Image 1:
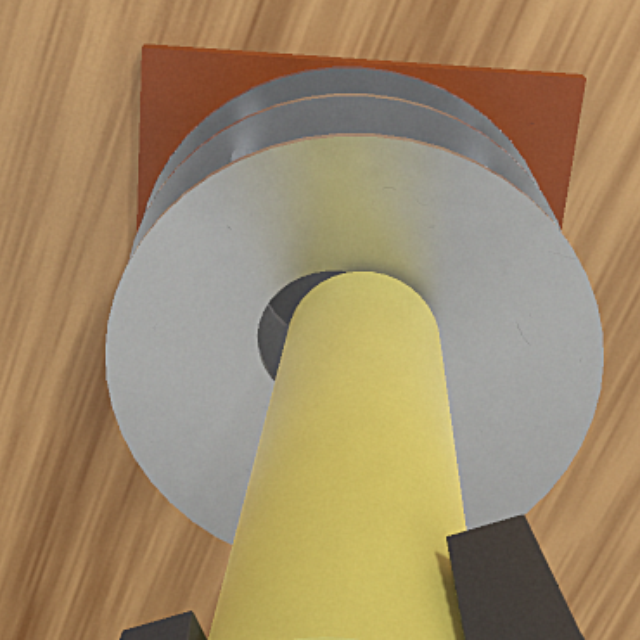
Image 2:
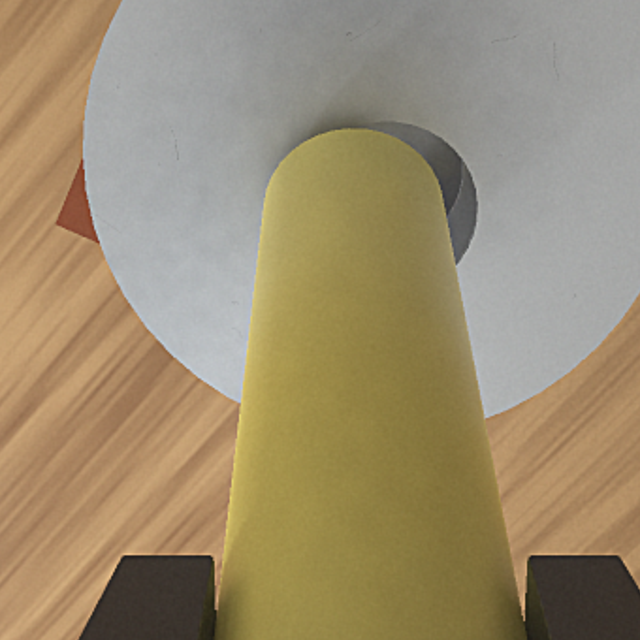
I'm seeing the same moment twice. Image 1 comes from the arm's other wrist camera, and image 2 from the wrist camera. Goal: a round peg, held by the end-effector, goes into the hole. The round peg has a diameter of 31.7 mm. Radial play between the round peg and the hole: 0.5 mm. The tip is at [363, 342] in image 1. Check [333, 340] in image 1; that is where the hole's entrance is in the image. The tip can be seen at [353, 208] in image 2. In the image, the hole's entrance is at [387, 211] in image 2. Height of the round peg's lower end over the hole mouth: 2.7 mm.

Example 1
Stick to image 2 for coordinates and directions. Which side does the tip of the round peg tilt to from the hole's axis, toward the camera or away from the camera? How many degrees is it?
10.1° toward
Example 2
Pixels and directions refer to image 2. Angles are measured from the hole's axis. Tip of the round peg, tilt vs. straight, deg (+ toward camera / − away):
10.1°
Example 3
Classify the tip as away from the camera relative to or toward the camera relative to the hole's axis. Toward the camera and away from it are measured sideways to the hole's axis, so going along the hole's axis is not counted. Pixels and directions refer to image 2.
toward
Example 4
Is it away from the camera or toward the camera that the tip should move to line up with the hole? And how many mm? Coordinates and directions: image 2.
1.7 mm away
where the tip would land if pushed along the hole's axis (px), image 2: [353, 204]
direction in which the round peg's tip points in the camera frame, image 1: [0.12, -0.17, 0.98]
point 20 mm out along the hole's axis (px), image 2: [391, 243]
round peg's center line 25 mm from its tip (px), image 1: [360, 388]
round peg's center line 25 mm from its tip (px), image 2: [355, 276]
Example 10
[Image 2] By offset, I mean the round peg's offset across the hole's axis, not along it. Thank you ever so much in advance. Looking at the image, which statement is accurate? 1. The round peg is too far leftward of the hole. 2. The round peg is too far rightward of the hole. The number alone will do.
1
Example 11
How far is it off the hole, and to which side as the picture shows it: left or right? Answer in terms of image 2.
6.0 mm to the left
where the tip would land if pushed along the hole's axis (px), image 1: [362, 336]
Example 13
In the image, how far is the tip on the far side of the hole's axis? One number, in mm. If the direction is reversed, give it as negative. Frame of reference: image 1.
-0.6
